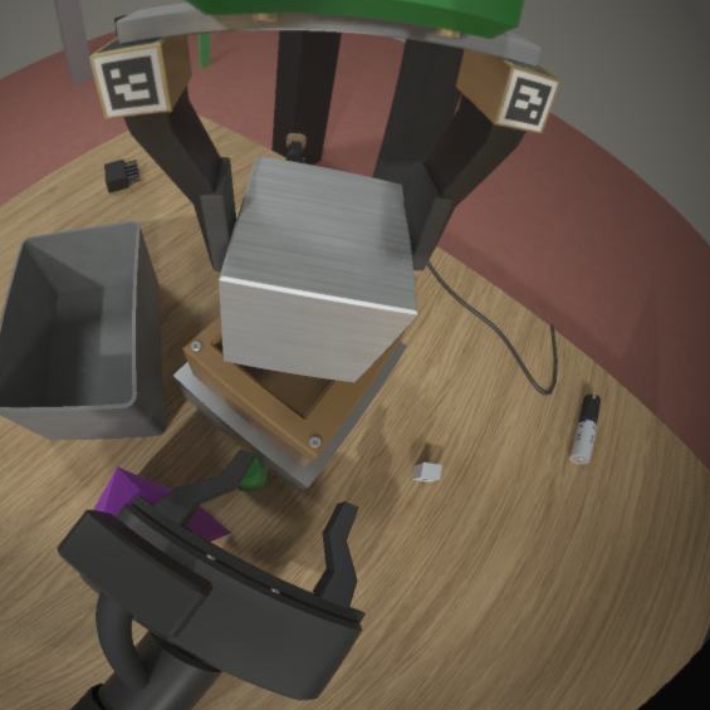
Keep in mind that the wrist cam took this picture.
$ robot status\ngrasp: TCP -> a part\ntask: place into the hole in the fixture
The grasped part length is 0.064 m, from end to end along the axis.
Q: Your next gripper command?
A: Swing the part's upper end 3° to the left, pivoting on its leading end. Roll it 31° clockwise, as seen from its upper end. Shift the part 4.2 mm further from the camera. Then push it straight in.
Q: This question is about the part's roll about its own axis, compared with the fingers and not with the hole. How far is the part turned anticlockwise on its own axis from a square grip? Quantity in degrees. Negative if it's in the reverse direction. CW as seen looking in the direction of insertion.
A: -8
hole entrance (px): x=293, y=338
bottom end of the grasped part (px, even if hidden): x=297, y=316
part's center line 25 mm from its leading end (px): x=307, y=287
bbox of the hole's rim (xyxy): [214, 275, 367, 414]
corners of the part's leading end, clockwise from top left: x=249, y=258, x=356, y=278, x=352, y=381, x=226, y=360
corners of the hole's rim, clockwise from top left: x=214, y=343, x=284, y=275, x=367, y=332, x=304, y=414
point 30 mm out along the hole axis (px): x=299, y=310
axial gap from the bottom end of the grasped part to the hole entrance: 31.4 mm
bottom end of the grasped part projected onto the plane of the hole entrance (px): x=290, y=345
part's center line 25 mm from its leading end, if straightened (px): x=304, y=285
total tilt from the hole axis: 3°
